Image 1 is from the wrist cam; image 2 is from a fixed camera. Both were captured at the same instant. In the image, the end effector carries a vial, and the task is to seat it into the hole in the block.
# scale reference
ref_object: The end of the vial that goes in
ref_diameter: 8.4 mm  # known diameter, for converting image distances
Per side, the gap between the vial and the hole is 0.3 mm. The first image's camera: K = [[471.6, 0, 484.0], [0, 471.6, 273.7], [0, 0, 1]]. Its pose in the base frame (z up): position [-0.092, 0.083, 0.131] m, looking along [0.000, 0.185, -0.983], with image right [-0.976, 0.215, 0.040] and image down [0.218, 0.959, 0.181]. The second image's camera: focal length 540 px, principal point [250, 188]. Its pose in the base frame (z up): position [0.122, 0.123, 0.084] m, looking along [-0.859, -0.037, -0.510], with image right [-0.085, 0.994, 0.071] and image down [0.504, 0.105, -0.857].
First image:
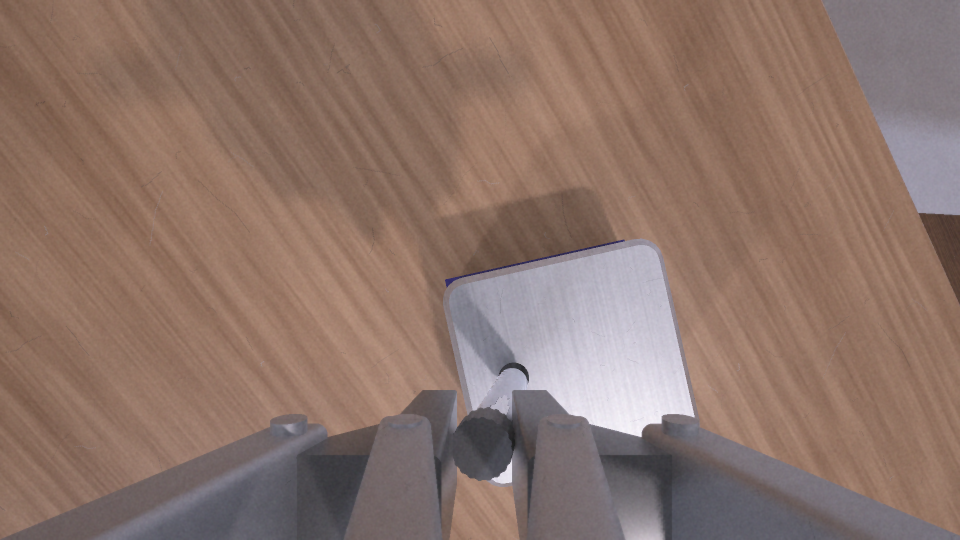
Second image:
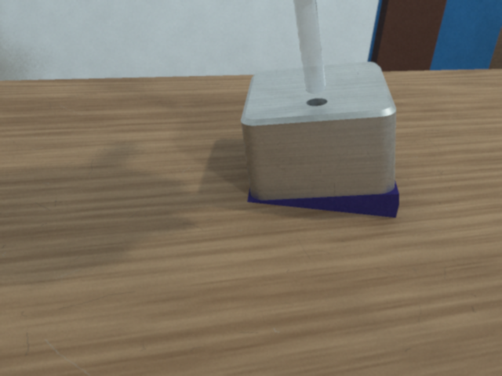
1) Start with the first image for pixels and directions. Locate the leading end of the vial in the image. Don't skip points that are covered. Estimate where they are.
[512, 382]
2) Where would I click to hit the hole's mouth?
[513, 377]
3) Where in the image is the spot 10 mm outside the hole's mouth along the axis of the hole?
[516, 386]
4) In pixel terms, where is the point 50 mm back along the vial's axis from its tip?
[484, 441]
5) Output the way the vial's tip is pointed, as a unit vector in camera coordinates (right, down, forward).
[0.16, 0.02, 0.99]
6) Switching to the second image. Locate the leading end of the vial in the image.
[315, 89]
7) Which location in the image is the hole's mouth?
[316, 102]
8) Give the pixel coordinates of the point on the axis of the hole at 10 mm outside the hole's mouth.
[315, 79]
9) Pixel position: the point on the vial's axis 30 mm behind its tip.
[307, 19]
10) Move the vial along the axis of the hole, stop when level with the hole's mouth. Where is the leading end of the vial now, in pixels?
[316, 102]
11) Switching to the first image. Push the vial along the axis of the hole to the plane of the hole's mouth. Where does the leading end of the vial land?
[511, 377]
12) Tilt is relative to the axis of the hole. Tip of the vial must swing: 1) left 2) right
1
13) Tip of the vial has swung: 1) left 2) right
2
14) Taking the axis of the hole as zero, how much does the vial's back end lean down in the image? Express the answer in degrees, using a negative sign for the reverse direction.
-1
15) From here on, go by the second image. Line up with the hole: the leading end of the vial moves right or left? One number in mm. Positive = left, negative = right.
-0.2
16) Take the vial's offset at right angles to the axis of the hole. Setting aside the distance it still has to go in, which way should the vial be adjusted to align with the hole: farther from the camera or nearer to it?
Farther
